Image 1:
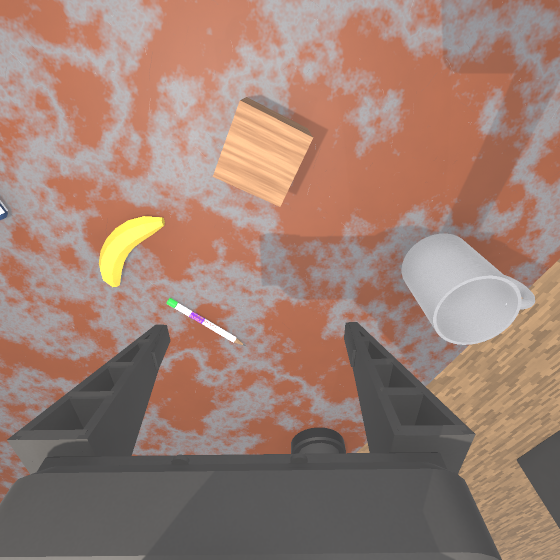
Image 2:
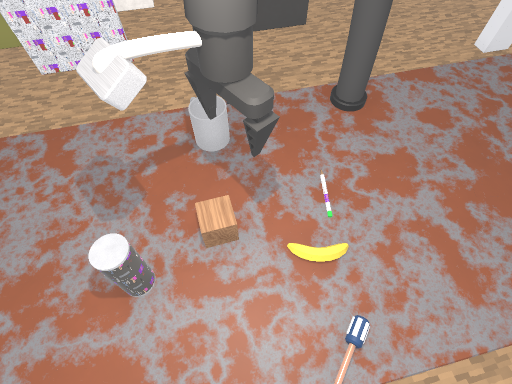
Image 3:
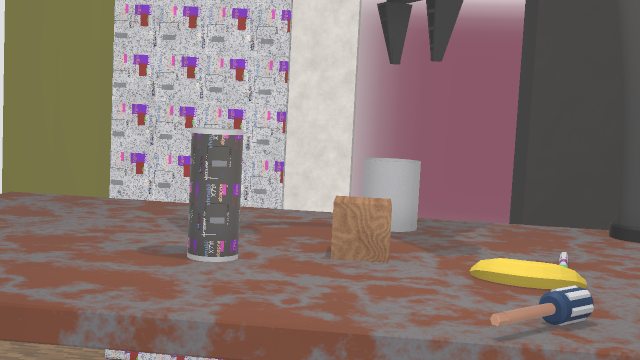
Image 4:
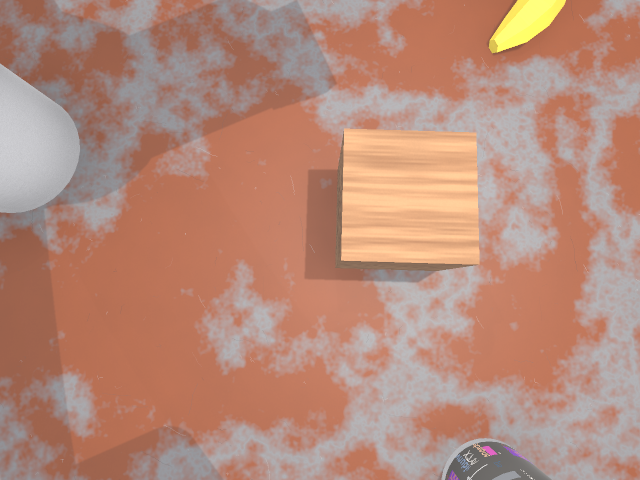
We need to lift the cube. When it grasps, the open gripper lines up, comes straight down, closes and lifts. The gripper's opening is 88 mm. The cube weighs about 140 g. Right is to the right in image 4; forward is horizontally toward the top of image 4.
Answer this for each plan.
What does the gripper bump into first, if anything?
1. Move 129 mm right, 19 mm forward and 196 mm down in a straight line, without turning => Nothing
